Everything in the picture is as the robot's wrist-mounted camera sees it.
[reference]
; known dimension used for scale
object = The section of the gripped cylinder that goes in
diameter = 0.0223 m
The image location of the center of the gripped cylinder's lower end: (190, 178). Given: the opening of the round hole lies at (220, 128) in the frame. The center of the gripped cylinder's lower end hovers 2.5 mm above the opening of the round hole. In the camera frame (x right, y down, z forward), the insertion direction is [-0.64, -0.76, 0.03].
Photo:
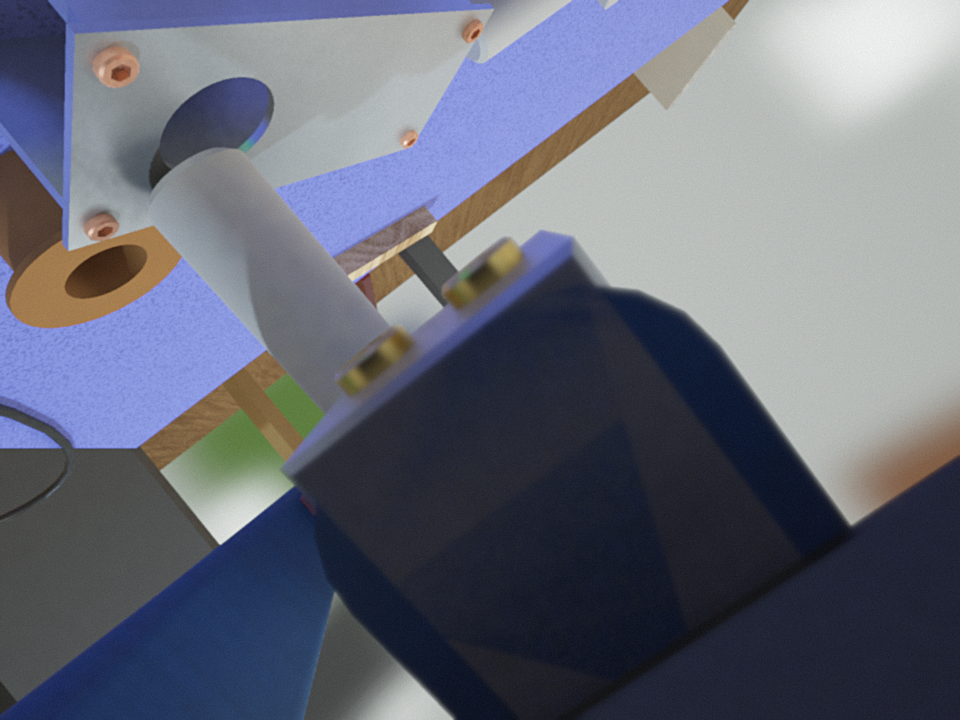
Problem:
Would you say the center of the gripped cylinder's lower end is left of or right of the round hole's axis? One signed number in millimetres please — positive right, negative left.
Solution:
-10.5

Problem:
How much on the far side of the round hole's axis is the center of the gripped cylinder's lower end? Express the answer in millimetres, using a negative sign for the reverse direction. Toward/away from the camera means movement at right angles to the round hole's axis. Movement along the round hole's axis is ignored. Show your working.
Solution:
Leading end at (190, 178), round hole at (220, 128)
Gap along the axis ≈ 2.5 mm
Pushed straight in, it lands at (182, 168)
Its miss has a component of 11.5 px away from the camera
Scale that way ≈ 3.1 px/mm
Offset = 11.5 / 3.1 = 3.7 mm
So: 3.7

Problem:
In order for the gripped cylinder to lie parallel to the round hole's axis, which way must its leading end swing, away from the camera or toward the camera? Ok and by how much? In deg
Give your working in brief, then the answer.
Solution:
If it were straight, the gripped cylinder would be seen about 60° from end-on
It's seen about 72° from end-on
Its tail end leans 72 - 60 = 12° away from the camera, so its leading end points toward the camera
So: Away, 12 deg

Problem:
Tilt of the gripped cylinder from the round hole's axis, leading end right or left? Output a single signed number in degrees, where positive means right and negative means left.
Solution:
-1
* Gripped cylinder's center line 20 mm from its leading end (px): (261, 258)
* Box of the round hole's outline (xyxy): [159, 77, 274, 174]
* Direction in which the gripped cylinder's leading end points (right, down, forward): [-0.62, -0.76, -0.18]
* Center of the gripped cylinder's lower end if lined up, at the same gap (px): (228, 138)
